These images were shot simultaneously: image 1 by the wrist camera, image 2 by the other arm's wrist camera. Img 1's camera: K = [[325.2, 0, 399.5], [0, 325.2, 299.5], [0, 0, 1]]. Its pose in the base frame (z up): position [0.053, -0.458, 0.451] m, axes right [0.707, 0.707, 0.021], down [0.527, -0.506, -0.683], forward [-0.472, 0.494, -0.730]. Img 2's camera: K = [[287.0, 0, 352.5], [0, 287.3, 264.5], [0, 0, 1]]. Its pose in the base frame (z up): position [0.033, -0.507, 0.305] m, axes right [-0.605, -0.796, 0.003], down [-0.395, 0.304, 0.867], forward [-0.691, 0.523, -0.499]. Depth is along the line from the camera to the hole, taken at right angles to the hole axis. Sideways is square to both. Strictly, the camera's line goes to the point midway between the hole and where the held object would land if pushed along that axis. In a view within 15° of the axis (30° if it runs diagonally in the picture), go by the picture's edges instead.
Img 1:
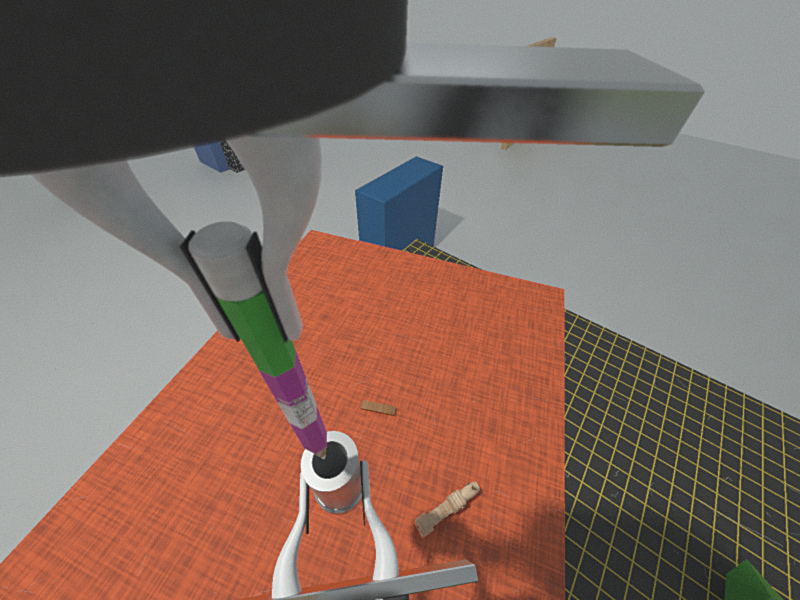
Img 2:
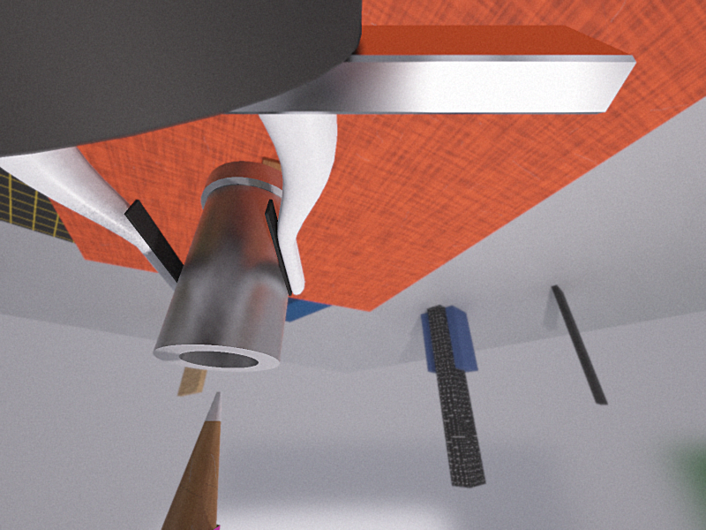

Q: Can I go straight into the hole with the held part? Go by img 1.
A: Yes. It's lined up and straight, so push it straight in.
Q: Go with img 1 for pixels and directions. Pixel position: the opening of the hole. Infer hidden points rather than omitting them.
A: [329, 459]
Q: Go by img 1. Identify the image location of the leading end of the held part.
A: [323, 457]
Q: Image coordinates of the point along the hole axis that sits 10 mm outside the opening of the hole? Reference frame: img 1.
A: [326, 452]
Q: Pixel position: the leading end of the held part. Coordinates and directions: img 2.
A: [219, 391]
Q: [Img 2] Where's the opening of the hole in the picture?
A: [220, 360]
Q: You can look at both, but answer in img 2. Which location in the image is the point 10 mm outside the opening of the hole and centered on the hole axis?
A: [208, 411]
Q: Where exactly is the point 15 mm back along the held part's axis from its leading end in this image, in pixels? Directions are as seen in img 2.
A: [199, 482]
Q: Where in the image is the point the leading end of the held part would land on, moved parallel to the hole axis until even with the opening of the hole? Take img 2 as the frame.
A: [226, 359]
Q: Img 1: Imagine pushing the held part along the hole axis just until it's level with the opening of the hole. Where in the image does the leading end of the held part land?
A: [326, 462]
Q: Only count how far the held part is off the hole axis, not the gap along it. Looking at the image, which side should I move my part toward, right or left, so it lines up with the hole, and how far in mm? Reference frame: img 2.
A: Left, 1.2 mm
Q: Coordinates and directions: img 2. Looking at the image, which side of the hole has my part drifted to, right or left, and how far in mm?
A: Right, 1.2 mm
